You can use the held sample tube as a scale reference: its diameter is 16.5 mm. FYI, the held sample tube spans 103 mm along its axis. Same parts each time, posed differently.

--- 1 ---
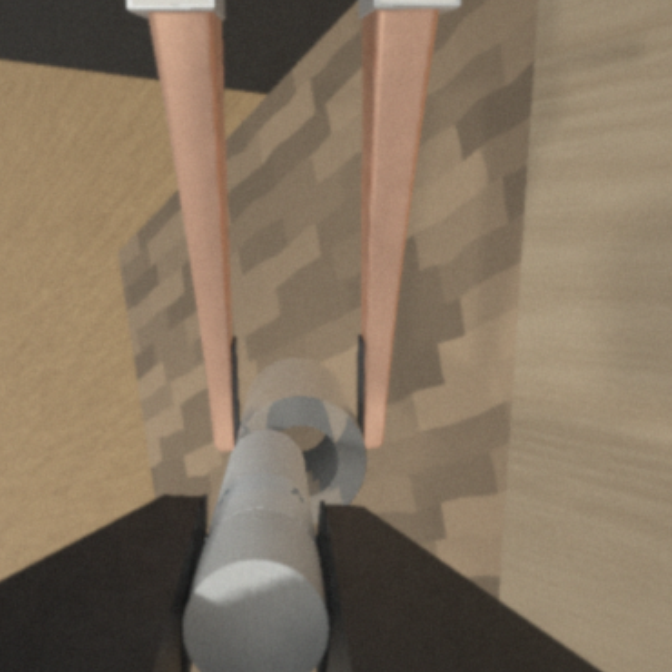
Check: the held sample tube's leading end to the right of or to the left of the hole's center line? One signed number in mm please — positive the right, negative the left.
-7.7
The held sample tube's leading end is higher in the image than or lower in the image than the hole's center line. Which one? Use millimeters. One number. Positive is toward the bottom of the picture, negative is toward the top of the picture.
-1.1

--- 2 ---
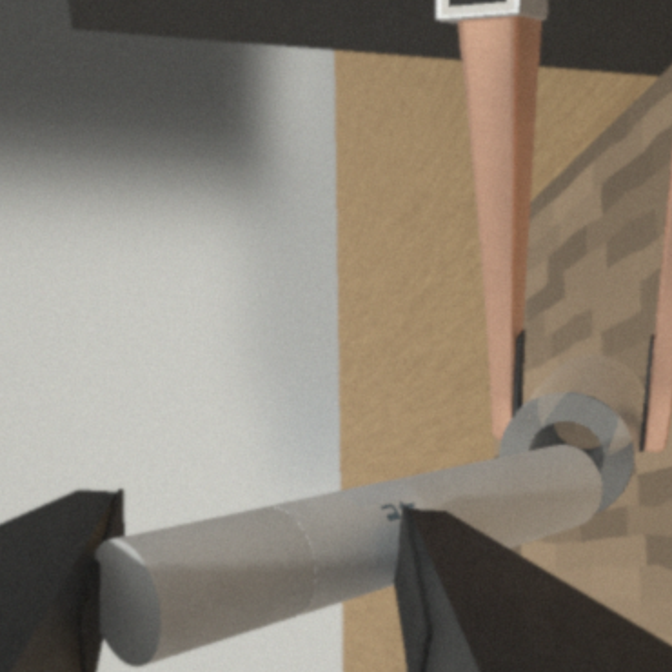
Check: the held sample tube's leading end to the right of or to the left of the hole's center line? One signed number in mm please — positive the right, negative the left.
+3.8
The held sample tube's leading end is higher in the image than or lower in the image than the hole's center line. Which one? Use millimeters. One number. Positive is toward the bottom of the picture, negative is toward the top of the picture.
-2.0

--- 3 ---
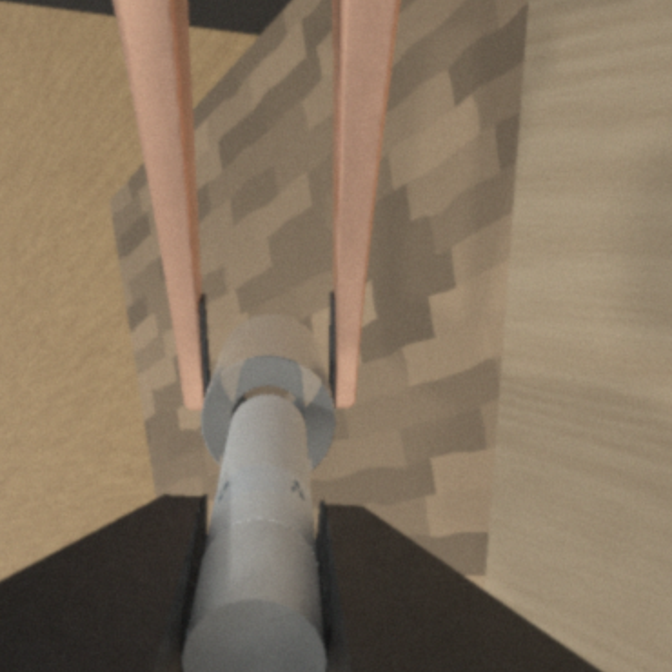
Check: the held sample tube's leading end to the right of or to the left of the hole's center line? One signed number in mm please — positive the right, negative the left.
0.0
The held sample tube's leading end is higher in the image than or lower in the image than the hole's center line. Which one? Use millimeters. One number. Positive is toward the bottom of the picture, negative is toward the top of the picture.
0.0

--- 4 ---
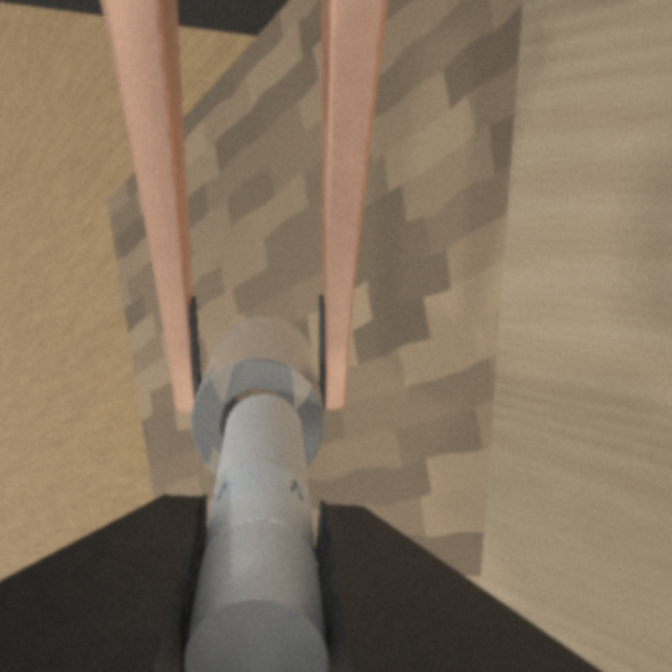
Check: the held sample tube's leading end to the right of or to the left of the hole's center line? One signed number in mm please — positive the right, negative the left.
+1.6
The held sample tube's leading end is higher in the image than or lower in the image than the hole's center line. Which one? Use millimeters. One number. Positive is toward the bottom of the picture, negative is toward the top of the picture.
-1.1

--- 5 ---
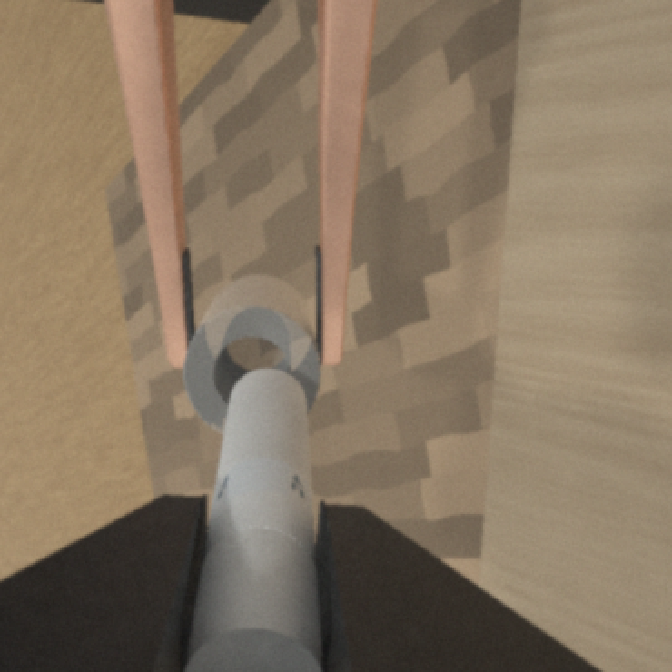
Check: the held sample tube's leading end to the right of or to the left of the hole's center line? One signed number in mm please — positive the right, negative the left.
+3.5
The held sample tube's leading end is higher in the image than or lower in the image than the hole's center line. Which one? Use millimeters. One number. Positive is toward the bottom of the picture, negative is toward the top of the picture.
+4.8
